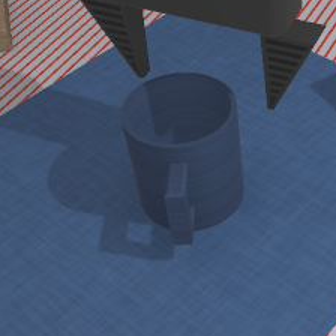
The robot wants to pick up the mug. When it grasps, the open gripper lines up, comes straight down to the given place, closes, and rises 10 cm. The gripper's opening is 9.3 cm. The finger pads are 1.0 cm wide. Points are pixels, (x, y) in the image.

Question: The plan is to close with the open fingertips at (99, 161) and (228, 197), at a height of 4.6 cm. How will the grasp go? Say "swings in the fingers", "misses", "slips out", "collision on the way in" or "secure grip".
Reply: secure grip
